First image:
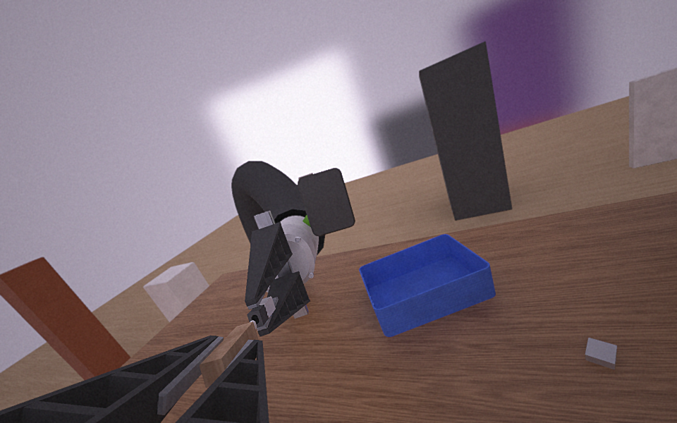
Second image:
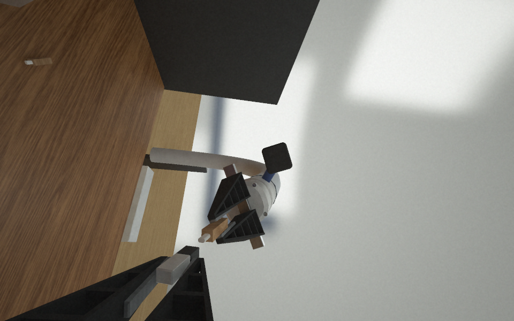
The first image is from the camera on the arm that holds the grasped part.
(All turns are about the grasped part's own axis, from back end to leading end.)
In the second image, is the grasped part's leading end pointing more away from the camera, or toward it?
toward
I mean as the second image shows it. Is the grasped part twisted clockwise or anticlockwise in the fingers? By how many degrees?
clockwise, 22 degrees
